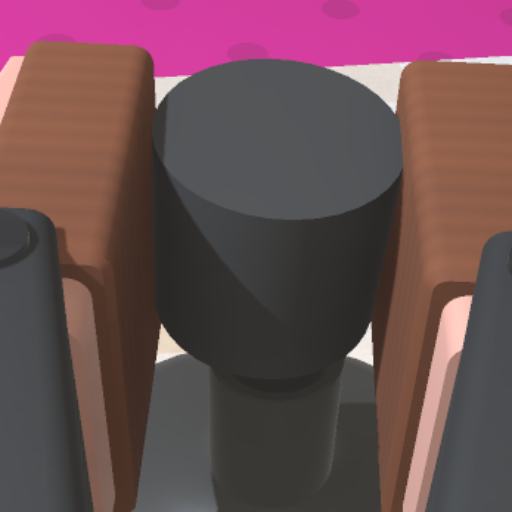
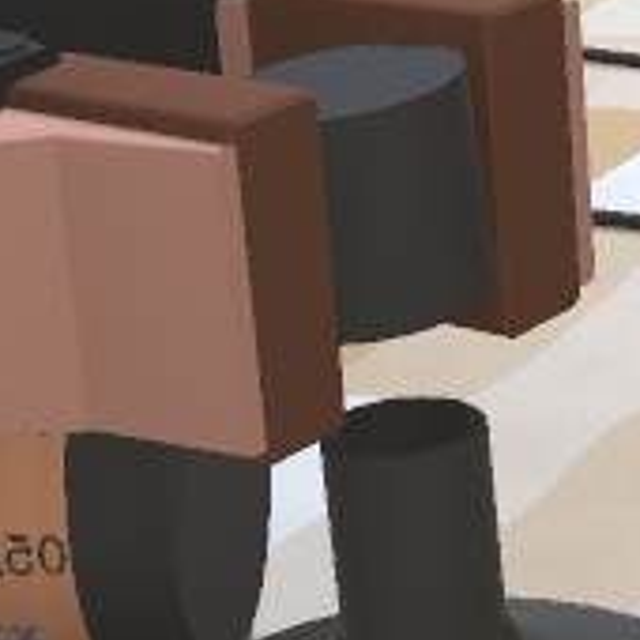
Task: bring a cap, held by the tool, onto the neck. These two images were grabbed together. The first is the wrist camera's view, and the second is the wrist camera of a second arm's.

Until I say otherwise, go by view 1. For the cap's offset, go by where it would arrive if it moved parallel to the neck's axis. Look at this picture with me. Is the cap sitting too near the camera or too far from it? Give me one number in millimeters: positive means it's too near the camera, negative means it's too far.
+2.4 mm

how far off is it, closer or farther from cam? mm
closer, 2.4 mm

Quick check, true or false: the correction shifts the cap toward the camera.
False

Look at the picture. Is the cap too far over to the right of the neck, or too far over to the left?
left

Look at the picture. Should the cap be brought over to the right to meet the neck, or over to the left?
right

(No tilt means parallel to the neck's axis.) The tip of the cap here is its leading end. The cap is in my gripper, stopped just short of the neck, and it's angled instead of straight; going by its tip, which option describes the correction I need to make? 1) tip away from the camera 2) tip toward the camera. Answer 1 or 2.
2

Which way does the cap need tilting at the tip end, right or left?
Right

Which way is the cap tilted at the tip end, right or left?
Left
